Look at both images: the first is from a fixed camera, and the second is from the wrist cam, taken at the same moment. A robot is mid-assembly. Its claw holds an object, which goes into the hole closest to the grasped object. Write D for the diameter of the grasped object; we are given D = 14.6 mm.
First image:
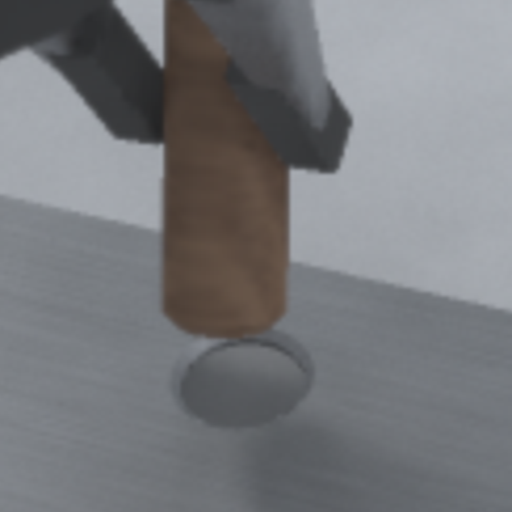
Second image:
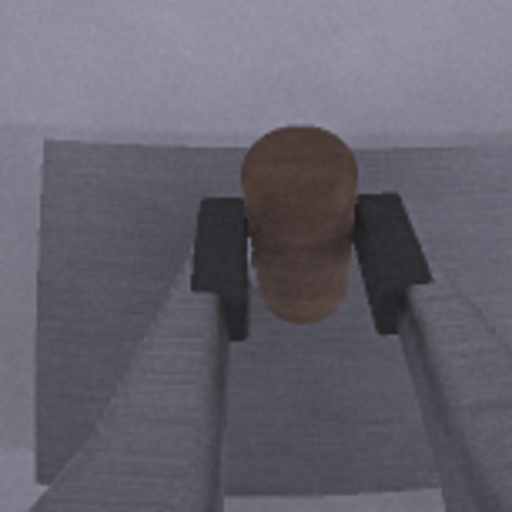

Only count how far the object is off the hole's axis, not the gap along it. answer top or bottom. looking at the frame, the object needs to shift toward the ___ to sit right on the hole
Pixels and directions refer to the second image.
top
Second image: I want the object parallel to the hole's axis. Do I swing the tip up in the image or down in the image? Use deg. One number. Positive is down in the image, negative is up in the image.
-28
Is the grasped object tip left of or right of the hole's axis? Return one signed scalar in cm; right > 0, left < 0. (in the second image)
0.1
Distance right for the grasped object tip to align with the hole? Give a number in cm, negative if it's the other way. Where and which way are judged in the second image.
-0.1
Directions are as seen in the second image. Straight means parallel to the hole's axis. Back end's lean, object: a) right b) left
b
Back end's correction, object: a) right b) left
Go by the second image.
a
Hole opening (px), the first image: (242, 376)
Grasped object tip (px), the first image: (224, 325)
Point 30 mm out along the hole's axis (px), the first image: (220, 185)
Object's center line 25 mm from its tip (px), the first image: (227, 112)
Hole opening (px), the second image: (292, 258)
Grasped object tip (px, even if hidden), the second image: (303, 287)
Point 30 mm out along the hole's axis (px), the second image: (311, 270)
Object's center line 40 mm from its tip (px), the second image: (298, 166)
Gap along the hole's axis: 1.2 cm
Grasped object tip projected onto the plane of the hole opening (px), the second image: (296, 281)
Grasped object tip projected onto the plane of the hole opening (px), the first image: (233, 402)
